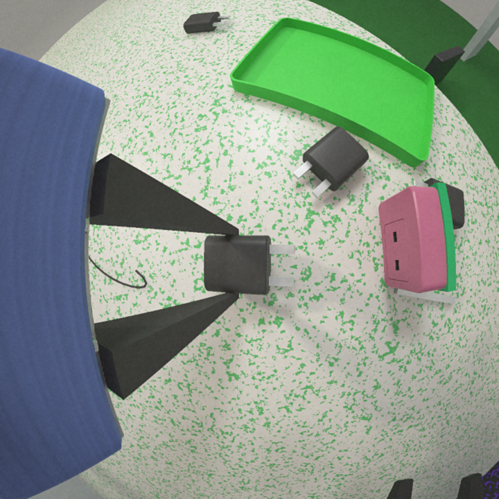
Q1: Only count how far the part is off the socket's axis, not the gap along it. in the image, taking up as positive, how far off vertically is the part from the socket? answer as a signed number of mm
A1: -4.7 mm
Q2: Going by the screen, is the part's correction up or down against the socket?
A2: The correction is up on the screen.
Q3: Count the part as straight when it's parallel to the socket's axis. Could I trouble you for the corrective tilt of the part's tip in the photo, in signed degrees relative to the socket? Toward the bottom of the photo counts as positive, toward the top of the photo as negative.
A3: -5.1°
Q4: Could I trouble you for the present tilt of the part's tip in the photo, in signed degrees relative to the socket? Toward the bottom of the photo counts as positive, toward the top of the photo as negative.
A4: +5.1°
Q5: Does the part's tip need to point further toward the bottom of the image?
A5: No
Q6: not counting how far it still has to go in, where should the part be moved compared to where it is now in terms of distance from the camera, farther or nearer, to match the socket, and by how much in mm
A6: farther, 6.8 mm
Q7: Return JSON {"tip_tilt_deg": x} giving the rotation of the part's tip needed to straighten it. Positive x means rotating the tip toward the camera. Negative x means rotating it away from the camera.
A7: {"tip_tilt_deg": -5.7}
